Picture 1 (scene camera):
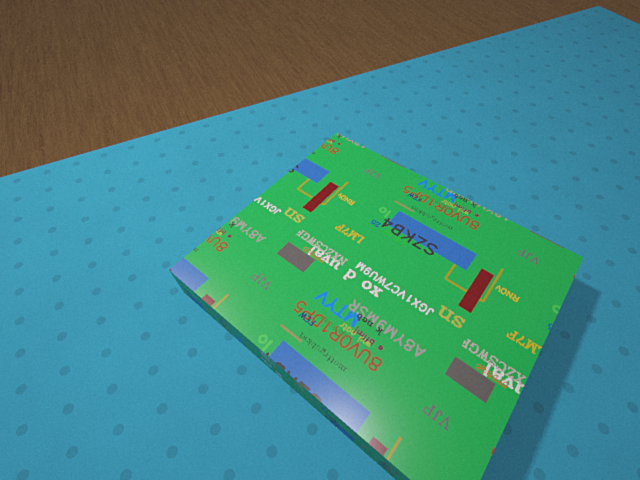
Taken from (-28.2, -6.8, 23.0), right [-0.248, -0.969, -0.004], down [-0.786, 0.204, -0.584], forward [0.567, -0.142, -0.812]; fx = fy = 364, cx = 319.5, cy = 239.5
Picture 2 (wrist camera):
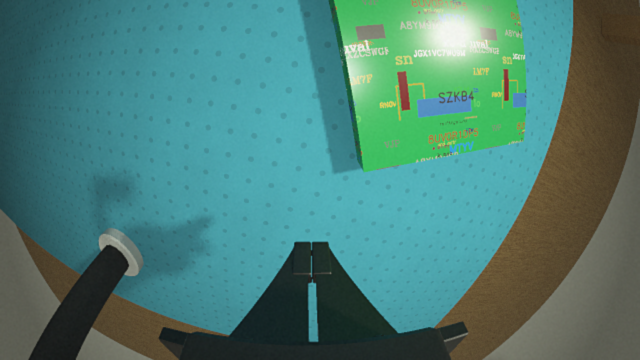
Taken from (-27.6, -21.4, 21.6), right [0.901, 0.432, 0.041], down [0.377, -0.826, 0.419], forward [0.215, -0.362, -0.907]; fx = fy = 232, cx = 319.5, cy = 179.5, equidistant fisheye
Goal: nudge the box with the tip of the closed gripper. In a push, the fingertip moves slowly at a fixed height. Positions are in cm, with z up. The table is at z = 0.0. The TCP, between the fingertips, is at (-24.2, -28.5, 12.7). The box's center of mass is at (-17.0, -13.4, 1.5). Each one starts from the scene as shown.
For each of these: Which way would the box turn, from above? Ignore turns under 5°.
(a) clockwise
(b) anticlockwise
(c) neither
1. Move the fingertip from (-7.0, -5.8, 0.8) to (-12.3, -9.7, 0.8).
c
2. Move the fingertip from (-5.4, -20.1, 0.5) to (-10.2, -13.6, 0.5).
b
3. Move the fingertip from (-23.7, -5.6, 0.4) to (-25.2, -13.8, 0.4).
b
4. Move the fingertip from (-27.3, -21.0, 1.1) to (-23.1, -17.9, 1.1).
c
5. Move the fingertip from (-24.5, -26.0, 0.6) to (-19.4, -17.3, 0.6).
c
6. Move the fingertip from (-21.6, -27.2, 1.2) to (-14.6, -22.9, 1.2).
b
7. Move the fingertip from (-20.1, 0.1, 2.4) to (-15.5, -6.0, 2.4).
a
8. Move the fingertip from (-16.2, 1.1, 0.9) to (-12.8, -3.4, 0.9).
a
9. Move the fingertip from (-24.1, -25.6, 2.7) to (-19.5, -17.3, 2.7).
c
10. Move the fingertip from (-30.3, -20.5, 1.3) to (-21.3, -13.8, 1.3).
a
